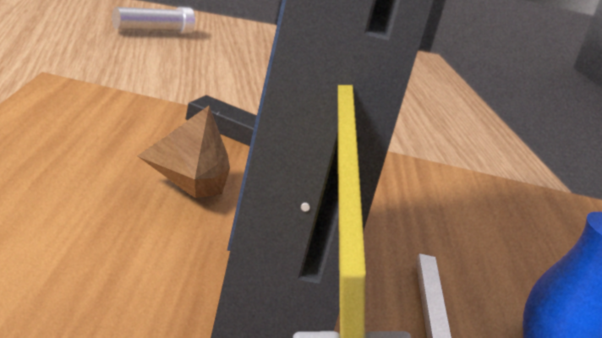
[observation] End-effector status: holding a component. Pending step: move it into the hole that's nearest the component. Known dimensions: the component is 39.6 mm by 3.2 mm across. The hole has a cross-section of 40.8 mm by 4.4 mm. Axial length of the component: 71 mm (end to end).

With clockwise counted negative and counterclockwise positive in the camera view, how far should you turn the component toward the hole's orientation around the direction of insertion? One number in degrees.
-14°

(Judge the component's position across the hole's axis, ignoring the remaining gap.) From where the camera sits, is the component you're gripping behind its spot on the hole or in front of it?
In front

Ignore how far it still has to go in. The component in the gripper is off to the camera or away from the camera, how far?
To the camera, 13.1 mm.

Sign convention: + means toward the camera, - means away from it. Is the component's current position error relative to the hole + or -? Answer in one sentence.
The error is +.

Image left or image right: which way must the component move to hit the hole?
Image left

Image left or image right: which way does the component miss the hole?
Image right
